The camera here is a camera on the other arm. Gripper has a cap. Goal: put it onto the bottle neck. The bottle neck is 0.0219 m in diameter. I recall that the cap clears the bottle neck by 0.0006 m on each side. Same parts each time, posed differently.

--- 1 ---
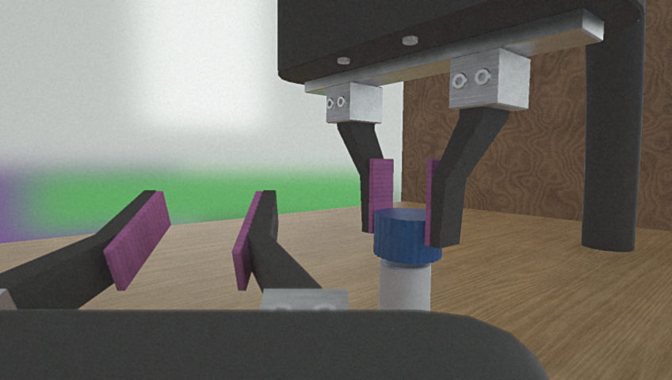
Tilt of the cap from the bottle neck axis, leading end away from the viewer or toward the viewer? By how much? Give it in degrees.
away, 2 degrees

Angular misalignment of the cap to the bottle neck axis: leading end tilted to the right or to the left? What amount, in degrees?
left, 2 degrees

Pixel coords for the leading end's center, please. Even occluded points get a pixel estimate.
(406, 253)

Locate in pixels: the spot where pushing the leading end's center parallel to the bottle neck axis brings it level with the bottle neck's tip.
(406, 264)

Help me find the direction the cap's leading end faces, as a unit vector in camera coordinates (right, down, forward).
[-0.03, 0.99, 0.13]

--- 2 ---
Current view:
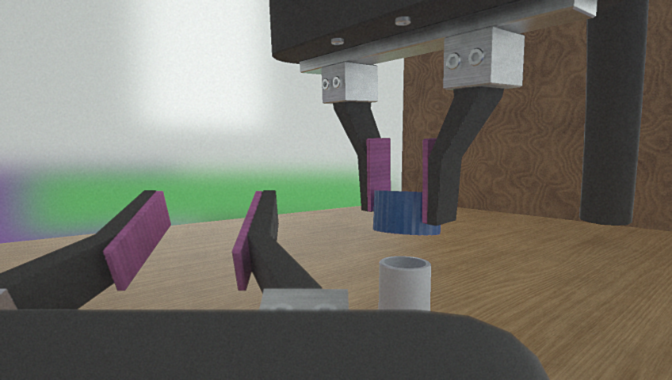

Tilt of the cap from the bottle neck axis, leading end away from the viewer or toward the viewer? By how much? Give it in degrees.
toward, 6 degrees

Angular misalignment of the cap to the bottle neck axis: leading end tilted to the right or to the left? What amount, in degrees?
left, 1 degree

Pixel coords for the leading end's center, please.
(406, 231)

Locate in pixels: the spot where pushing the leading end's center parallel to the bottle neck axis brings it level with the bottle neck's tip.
(405, 262)

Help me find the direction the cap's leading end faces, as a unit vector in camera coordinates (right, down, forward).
[-0.05, 1.00, -0.01]

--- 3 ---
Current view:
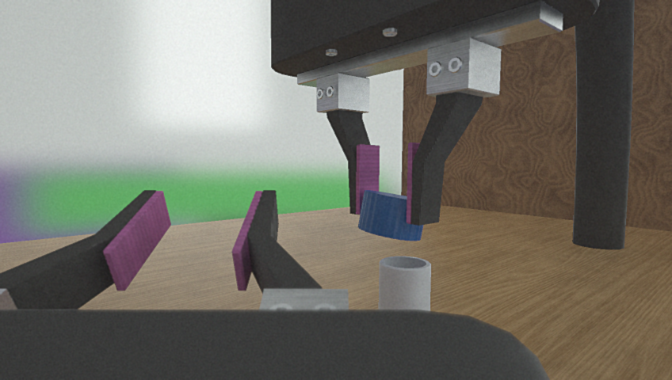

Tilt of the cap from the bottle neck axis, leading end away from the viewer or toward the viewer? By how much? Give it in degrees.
toward, 3 degrees

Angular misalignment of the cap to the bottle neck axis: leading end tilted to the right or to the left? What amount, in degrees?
left, 9 degrees

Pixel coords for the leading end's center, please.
(388, 232)

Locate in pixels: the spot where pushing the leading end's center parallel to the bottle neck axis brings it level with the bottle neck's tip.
(388, 257)

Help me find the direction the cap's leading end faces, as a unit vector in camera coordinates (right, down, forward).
[-0.18, 0.98, 0.06]

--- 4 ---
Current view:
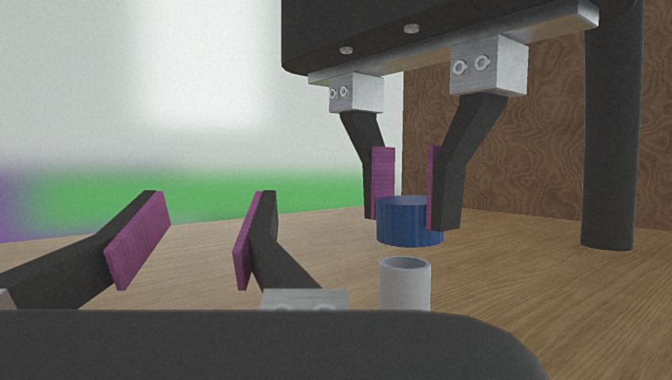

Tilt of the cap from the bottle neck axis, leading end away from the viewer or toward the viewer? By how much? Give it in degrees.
away, 3 degrees

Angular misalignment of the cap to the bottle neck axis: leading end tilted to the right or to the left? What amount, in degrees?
right, 2 degrees

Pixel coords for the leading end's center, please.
(409, 238)

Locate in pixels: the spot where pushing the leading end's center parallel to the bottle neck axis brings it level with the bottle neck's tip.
(409, 261)

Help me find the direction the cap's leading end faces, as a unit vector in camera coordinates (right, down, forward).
[0.03, 0.99, 0.12]

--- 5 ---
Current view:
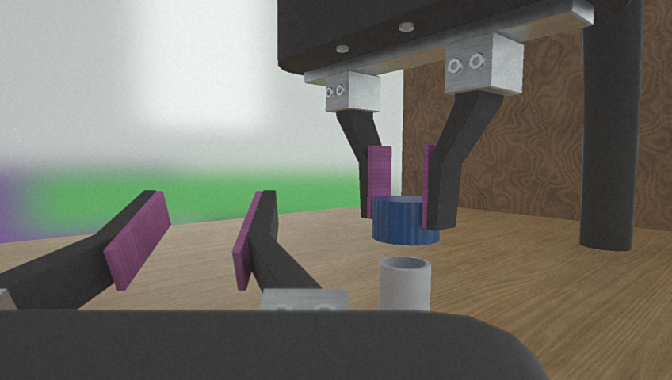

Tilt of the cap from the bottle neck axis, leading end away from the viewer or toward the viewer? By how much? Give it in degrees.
0 degrees

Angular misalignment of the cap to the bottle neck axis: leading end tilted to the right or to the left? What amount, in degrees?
0 degrees

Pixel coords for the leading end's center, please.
(405, 238)

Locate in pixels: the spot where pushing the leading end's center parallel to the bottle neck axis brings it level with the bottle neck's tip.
(404, 262)

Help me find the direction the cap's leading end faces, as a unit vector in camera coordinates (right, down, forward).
[-0.01, 1.00, 0.08]

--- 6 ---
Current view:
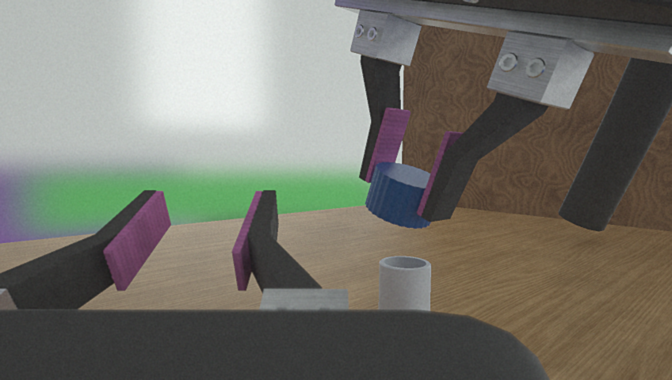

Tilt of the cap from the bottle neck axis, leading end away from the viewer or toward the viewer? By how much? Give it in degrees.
away, 14 degrees

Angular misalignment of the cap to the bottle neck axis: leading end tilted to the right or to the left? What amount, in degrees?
left, 16 degrees

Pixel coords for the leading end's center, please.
(397, 211)

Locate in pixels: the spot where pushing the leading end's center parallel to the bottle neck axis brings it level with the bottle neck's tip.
(396, 263)

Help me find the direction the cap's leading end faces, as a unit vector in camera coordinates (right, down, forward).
[-0.23, 0.91, 0.35]

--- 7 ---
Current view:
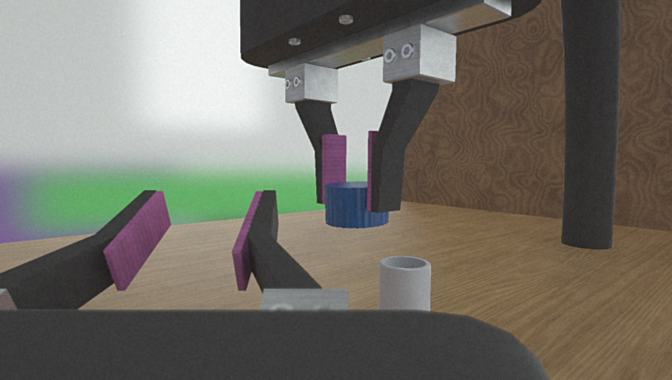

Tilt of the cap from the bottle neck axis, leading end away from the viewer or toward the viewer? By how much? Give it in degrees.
away, 2 degrees

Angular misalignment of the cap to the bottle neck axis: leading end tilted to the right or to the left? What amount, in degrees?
right, 2 degrees

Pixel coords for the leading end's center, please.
(356, 221)

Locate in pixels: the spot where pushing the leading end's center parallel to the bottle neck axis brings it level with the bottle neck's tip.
(356, 256)

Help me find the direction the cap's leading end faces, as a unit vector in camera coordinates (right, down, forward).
[0.03, 0.99, 0.12]

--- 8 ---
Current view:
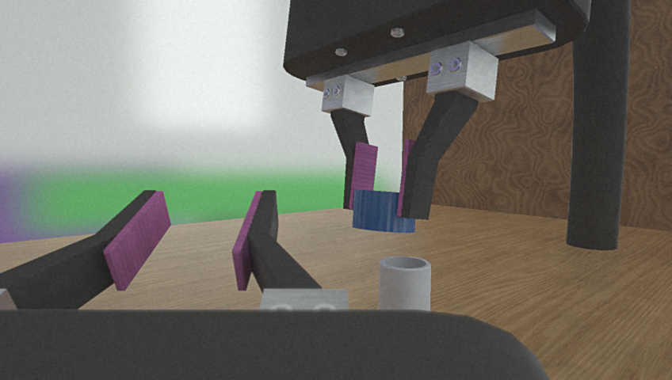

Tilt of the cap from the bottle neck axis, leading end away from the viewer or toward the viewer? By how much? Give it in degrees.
toward, 7 degrees

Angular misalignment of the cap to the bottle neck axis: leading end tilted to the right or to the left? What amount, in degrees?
left, 3 degrees

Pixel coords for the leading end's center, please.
(382, 229)

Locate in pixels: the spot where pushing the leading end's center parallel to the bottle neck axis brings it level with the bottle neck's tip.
(382, 255)

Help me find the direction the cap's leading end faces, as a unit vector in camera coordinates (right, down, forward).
[-0.07, 1.00, -0.03]
